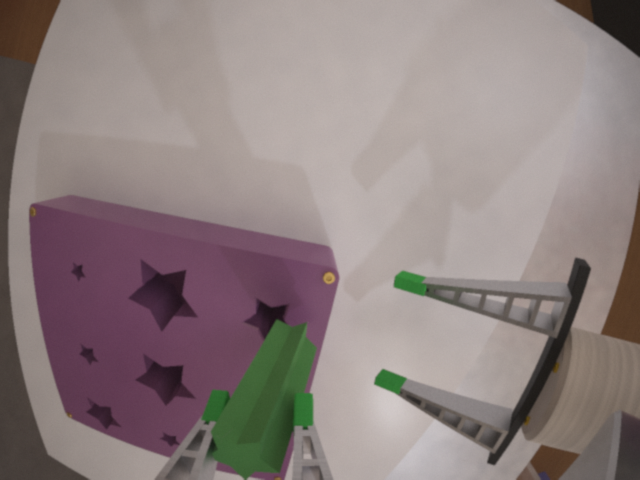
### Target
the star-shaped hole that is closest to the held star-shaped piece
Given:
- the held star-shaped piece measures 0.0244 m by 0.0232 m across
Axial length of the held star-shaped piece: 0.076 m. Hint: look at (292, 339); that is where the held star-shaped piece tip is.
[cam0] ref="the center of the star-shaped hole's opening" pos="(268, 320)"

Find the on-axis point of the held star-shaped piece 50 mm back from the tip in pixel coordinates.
(263, 405)
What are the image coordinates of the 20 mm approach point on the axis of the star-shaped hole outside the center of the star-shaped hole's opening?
(263, 341)
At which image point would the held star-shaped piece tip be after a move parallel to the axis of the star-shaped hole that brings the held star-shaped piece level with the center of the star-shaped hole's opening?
(293, 326)
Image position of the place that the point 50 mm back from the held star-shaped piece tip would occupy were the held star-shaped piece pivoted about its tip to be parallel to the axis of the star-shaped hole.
(286, 410)
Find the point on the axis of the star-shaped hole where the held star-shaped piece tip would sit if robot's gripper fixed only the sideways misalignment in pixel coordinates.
(265, 332)
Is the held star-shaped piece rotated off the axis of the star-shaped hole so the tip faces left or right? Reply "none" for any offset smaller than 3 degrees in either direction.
Right
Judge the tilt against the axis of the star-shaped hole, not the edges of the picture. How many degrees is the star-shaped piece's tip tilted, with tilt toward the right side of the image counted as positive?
9.9°
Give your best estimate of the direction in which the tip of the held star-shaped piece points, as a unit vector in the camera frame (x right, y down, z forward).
[0.15, -0.22, 0.96]
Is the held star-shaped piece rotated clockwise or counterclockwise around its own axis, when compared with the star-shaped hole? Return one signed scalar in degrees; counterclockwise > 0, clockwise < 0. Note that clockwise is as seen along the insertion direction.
12.0
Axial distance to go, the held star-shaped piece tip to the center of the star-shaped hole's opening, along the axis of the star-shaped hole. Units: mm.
12 mm
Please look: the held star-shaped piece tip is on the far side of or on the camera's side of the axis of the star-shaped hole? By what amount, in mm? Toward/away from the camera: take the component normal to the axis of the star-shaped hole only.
Far side, 1 mm
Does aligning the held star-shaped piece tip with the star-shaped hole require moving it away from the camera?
No
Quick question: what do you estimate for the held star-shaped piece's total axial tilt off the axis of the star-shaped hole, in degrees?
9.9 degrees
